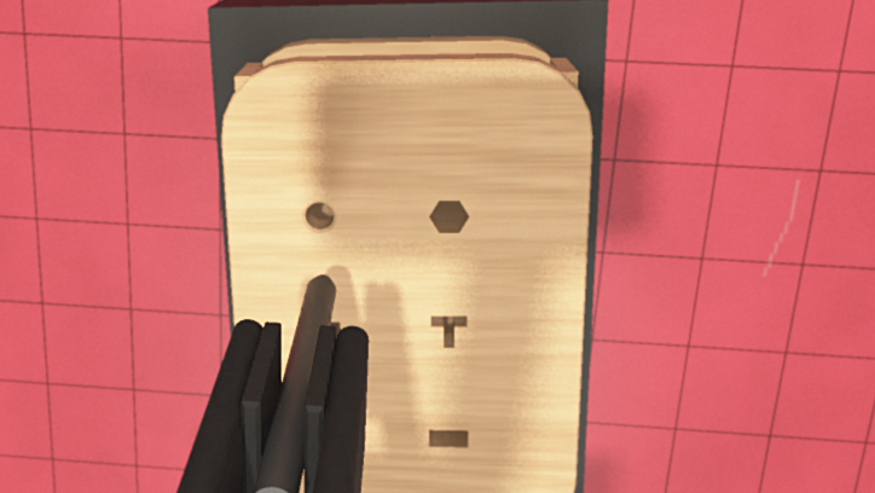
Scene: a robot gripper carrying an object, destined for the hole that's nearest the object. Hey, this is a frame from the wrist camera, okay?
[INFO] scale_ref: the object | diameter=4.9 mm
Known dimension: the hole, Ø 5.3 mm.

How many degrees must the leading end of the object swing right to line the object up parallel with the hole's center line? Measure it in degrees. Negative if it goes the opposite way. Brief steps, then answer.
Leading end at (323, 282)
50 mm back along its center line: (281, 468)
If it were straight, that would be at (279, 466)
The difference has a component of 2.4 px right
At about 8.8 px/mm, that's 2.4 / 8.8 = 0.3 mm
Its rear end leans asin(0.3 / 50) = 0° that way
So: 0

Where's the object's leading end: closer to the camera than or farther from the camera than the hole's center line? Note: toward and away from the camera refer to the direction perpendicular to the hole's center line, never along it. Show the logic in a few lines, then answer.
Leading end at (323, 282), hole at (319, 216)
Gap along the axis ≈ 15.6 mm
Pushed straight in, it lands at (331, 247)
Its miss has a component of 26.0 px farther from the camera
Scale that way ≈ 5.11 px/mm
Offset = 26.0 / 5.11 = 5.1 mm
So: farther

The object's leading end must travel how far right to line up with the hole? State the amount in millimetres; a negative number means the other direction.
-3.5
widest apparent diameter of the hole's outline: 29 px
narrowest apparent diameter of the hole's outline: 27 px
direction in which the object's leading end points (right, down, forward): [0.08, -0.28, 0.96]
